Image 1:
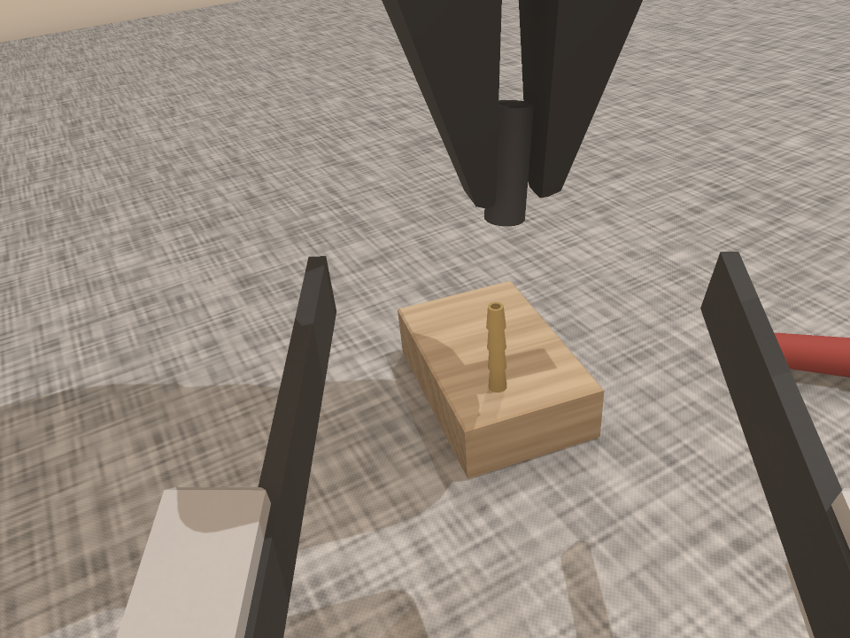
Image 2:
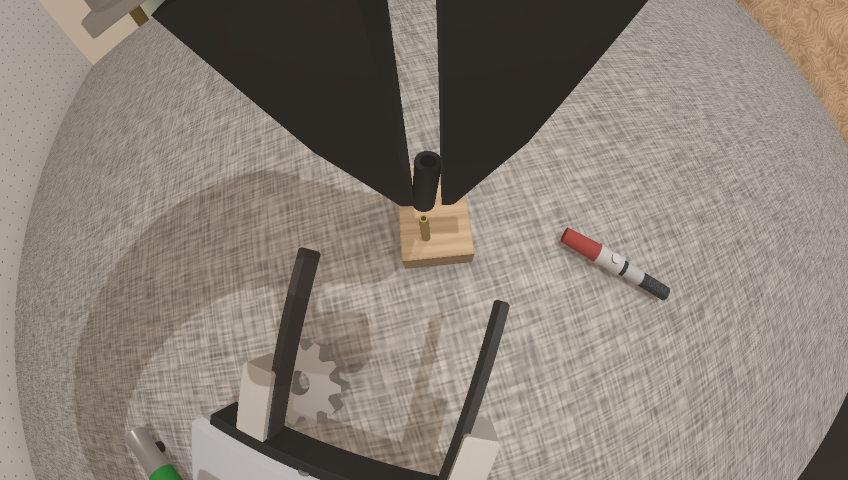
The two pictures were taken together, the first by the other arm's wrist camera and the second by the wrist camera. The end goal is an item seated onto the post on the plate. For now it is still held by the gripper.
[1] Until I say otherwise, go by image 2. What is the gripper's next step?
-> Tilt the item's top 7° to the left and 6° nearer to the camera, pivoting on its lower end. Move the item 1 mm to the left and 4 mm further from the camera. Then push it straight on.

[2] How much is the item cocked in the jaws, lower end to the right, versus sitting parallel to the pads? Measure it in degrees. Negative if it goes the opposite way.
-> -7

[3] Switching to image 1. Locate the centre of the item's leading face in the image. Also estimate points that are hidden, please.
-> [504, 219]

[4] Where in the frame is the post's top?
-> [495, 306]

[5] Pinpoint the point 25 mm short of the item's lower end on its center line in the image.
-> [511, 105]

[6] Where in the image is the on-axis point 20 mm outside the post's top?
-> [493, 236]

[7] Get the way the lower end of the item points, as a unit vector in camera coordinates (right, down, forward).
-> [-0.01, 0.89, 0.46]

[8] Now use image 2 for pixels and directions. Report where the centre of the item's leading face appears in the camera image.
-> [423, 202]

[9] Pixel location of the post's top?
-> [423, 218]

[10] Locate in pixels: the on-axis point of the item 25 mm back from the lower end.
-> [428, 161]

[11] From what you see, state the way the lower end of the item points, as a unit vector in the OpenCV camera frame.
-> [-0.07, 0.43, 0.90]

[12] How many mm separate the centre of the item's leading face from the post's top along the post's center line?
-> 26 mm

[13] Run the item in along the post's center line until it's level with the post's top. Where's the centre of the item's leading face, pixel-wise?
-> [426, 226]

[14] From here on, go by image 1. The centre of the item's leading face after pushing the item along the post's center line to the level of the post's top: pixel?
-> [505, 314]
